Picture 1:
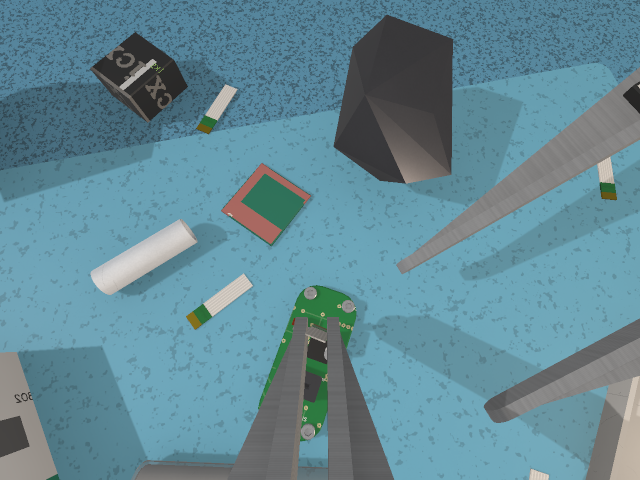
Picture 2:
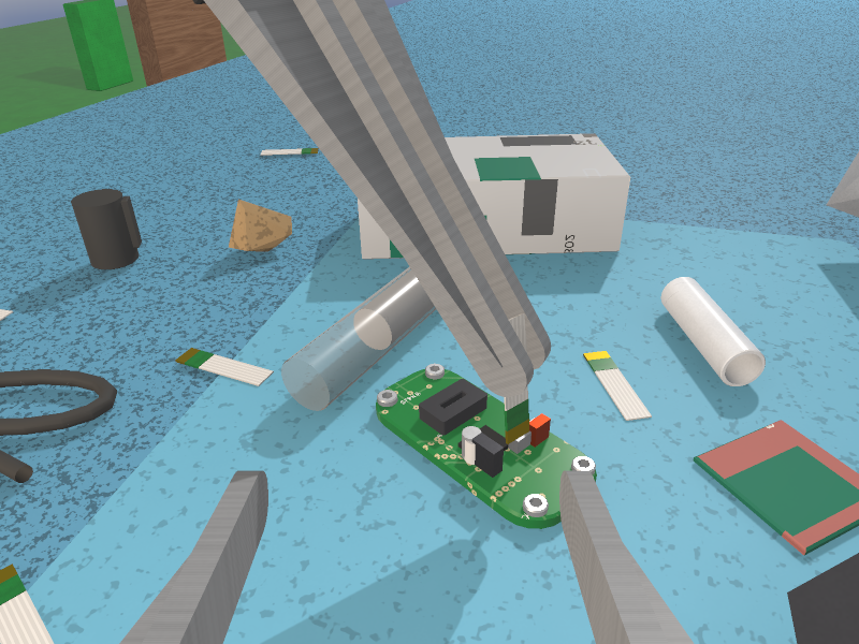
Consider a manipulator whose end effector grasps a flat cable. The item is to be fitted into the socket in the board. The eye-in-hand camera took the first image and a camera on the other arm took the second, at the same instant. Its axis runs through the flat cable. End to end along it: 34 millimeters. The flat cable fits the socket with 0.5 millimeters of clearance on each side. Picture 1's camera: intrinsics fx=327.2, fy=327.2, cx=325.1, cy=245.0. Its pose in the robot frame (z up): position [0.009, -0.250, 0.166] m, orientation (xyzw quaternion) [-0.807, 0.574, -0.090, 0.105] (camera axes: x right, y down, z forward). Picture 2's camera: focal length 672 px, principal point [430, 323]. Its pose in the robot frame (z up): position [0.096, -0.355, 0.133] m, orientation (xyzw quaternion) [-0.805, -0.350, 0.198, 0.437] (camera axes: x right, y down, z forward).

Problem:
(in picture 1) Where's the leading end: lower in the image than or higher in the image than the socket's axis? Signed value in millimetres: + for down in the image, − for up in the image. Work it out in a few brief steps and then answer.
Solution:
Leading end at [322, 327], socket at [299, 383]
Gap along the axis ≈ 3.5 mm
Pushed straight in, it lands at [321, 328]
Its miss has a component of 55.3 px up in the image
Scale that way ≈ 2.32 px/mm
Offset = 55.3 / 2.32 = 23.8 mm
=> -23.8

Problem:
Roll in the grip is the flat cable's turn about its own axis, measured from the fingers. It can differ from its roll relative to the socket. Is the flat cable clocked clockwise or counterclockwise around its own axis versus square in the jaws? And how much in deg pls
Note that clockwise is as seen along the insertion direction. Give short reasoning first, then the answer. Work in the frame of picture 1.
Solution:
Across its leading end, its midline runs from [313, 324] to [330, 331]
Square in the fingers, that would run from [313, 327] to [330, 328]
So it's rolled about 21° clockwise
=> Clockwise, 21 degrees

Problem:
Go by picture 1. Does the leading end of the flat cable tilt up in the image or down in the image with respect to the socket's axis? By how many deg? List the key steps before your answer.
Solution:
Leading end at [322, 327]
30 mm back along its center line: [315, 336]
If it were straight, that would be at [323, 325]
The difference has a component of 10.9 px down in the image
At about 2.83 px/mm, that's 10.9 / 2.83 = 3.9 mm
Its back end leans asin(3.9 / 30) = 7° that way, so its leading end points up in the image
=> Up, 7 degrees

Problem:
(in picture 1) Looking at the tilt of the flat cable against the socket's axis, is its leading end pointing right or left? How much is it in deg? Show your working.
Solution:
Leading end at [322, 327]
30 mm back along its center line: [315, 336]
If it were straight, that would be at [323, 325]
The difference has a component of 7.4 px left
At about 2.74 px/mm, that's 7.4 / 2.74 = 2.7 mm
Its back end leans asin(2.7 / 30) = 5° that way, so its leading end points right
=> Right, 5 degrees
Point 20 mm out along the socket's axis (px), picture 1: [296, 390]
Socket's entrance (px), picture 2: [453, 399]
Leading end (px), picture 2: [517, 437]
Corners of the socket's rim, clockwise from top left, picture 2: [439, 404], [462, 391], [466, 393], [444, 407]
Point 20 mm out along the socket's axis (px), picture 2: [453, 342]
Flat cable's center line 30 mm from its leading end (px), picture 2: [514, 333]
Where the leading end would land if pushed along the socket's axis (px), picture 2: [517, 447]

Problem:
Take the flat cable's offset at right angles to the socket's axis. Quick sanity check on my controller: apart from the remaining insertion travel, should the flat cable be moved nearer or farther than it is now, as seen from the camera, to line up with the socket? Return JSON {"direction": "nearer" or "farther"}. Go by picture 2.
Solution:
{"direction": "farther"}

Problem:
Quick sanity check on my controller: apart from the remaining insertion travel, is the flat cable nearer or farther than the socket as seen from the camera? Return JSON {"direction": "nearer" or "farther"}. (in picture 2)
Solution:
{"direction": "nearer"}
